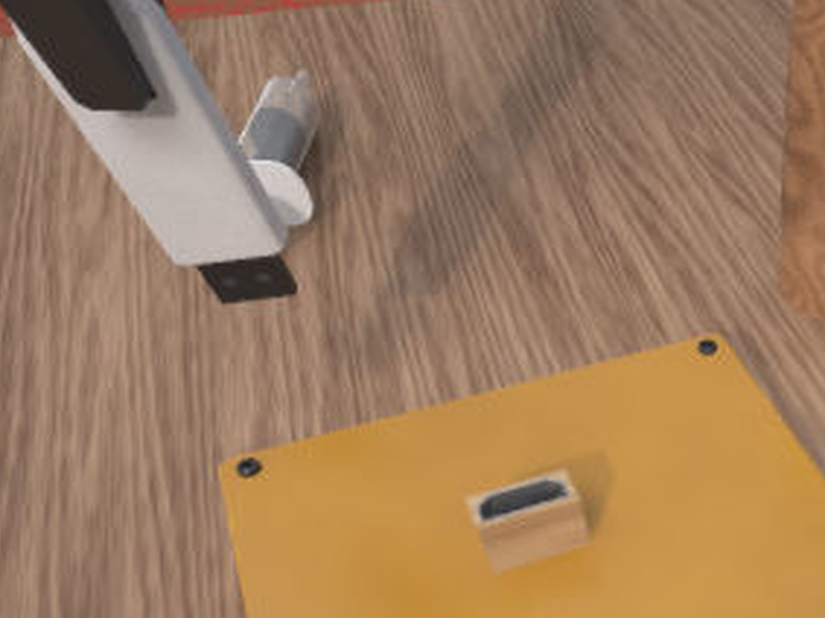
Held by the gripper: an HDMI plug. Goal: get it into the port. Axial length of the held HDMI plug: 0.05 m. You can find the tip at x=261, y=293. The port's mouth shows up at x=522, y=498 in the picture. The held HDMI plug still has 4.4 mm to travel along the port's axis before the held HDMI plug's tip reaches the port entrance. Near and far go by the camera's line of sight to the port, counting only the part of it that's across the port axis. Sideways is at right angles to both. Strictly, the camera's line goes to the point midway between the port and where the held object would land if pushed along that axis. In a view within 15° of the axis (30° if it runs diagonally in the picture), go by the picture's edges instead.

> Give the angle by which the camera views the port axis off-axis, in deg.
48

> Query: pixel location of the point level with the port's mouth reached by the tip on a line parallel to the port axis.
x=272, y=314

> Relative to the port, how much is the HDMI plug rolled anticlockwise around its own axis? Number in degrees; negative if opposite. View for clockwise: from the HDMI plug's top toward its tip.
-17

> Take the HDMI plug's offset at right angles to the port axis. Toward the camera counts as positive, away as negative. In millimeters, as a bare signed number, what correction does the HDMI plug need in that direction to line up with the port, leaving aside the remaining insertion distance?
70.4

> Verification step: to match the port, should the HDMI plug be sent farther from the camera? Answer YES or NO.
NO

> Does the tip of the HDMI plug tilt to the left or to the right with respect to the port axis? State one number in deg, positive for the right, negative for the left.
+5

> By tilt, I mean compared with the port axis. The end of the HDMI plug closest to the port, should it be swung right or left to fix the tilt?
It should be swung left.

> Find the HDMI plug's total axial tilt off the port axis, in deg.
5
